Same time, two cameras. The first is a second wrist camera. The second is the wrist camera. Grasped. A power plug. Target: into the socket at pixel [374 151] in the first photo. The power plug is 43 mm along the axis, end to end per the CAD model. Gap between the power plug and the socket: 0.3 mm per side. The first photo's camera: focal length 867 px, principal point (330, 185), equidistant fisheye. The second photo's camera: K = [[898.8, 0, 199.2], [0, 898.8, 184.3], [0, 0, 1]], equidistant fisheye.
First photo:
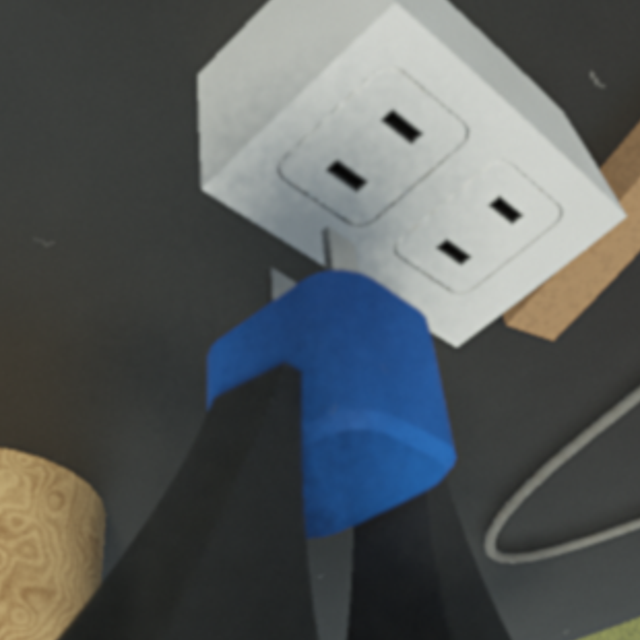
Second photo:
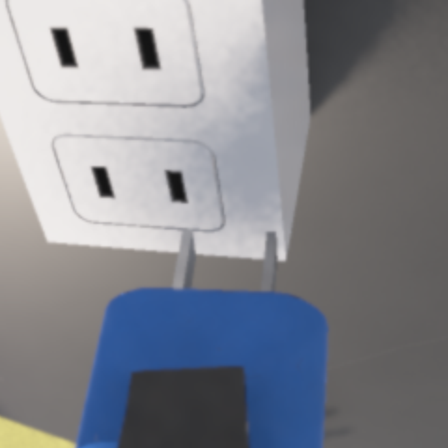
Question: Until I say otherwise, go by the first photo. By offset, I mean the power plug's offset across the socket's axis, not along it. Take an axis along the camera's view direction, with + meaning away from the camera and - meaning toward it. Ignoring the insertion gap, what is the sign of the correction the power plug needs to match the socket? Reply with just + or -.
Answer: -

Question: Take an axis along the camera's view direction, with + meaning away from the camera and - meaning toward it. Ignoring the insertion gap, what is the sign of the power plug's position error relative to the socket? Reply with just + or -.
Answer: +

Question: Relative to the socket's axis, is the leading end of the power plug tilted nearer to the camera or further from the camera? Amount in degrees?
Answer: 2.5° nearer

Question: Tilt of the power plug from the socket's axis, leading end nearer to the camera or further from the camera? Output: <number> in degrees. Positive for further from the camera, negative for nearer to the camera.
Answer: -2.5

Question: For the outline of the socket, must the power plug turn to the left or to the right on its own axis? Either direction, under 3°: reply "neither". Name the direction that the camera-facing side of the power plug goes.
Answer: neither

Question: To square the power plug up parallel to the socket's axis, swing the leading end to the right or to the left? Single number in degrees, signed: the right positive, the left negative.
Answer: -3.9

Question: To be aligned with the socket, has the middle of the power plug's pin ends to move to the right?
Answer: Yes
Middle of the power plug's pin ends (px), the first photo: (309, 257)
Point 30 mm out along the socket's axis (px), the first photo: (413, 278)
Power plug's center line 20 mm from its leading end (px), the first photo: (318, 354)
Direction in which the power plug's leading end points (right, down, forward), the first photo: [-0.08, -0.66, 0.75]
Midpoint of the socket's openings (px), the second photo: (139, 184)
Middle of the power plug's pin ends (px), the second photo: (230, 241)
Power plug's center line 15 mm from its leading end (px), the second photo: (220, 322)
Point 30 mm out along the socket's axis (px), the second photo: (89, 335)
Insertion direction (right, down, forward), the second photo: [0.20, -0.73, 0.66]
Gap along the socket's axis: 10.5 mm
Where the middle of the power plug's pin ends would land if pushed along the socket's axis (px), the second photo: (242, 191)
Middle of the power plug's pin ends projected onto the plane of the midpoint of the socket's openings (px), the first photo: (301, 215)
